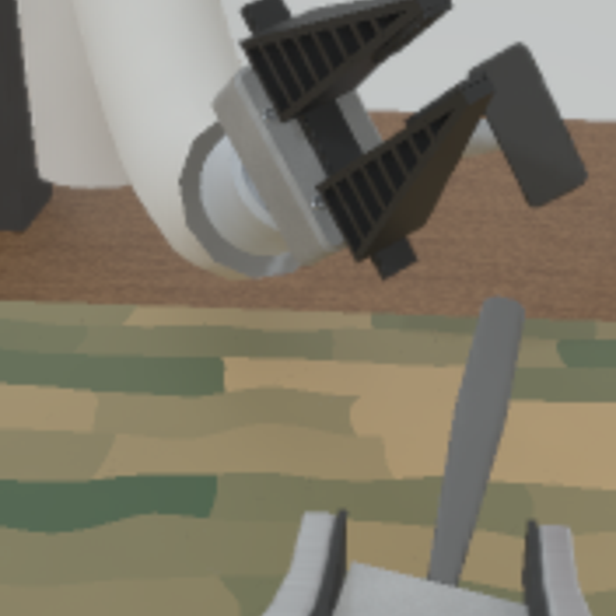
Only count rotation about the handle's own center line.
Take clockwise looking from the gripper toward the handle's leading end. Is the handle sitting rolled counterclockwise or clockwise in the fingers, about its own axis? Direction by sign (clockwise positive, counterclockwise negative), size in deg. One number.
9
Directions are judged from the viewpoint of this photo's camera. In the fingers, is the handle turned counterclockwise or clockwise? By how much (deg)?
clockwise, 9°
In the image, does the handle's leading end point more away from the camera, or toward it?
away
